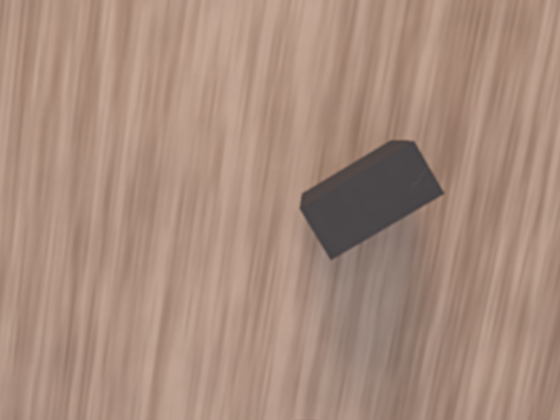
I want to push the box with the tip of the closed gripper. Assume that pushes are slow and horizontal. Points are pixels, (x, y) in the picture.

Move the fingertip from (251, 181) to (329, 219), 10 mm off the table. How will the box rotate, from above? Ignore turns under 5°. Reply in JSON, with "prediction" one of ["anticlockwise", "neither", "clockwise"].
{"prediction": "anticlockwise"}
